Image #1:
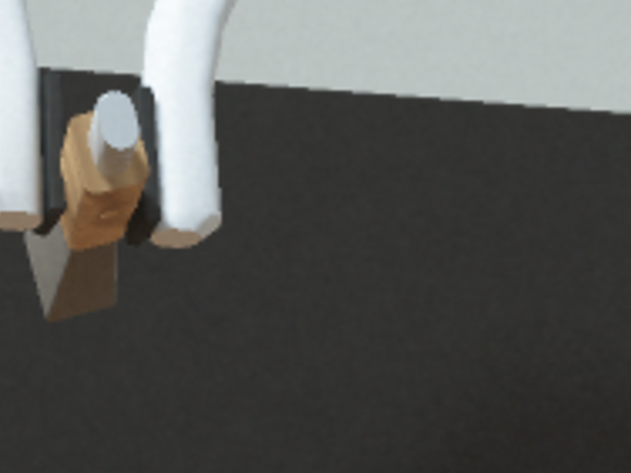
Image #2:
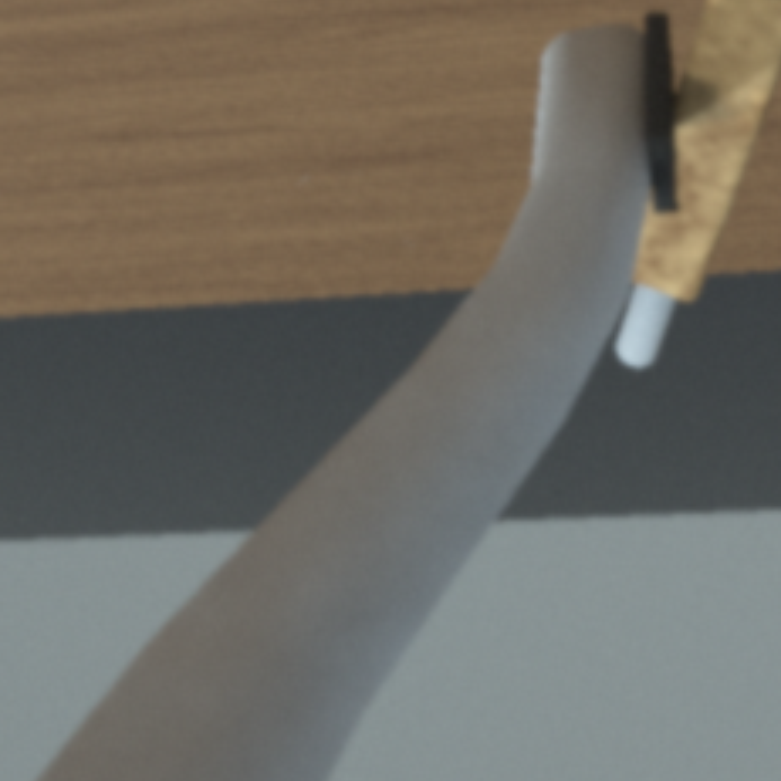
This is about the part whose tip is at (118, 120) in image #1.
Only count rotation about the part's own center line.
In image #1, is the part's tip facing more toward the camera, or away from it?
toward
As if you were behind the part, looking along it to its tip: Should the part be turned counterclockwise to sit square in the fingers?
yes
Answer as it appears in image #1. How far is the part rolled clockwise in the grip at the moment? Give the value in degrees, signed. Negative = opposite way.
-18.2
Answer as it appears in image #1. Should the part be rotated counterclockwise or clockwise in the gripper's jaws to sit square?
clockwise
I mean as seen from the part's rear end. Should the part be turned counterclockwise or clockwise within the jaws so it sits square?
counterclockwise
